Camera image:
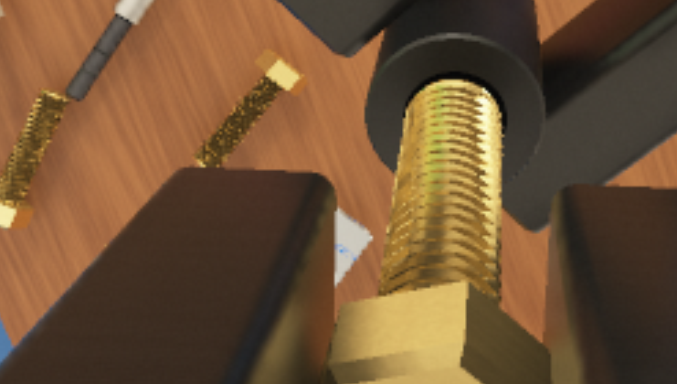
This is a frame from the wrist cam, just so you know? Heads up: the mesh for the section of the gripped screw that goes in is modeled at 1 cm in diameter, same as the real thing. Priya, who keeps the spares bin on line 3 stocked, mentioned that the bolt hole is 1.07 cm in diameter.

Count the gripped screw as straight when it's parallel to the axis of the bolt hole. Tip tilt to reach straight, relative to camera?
4° away from the camera.
